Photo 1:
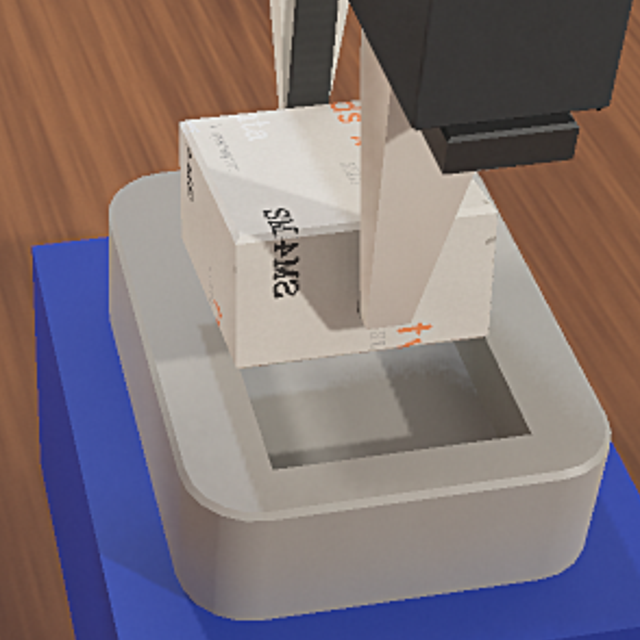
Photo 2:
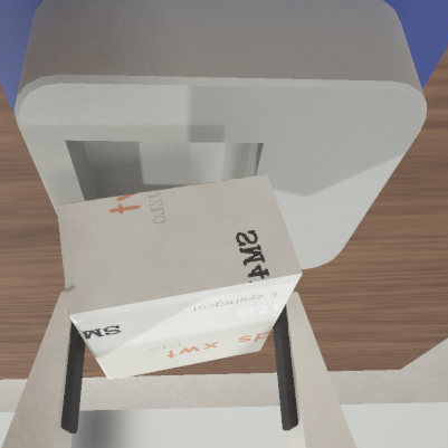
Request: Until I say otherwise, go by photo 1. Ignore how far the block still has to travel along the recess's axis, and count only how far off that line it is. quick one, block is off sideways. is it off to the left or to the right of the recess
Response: to the left
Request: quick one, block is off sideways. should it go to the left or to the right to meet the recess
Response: to the right
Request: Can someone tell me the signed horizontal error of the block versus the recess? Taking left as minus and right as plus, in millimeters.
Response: -7.8 mm
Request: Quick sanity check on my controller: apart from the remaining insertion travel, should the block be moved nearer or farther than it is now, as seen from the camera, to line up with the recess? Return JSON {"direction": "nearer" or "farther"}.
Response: {"direction": "farther"}
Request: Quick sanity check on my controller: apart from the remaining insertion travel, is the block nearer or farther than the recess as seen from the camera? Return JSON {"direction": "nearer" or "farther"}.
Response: {"direction": "nearer"}
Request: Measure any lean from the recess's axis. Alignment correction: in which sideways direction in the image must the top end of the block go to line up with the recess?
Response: Right
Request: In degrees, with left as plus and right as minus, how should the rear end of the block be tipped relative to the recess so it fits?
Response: -4°
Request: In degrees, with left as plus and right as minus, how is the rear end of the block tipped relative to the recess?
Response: +4°
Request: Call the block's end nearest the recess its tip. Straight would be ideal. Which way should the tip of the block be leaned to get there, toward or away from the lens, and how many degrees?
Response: Away from the lens, 11°
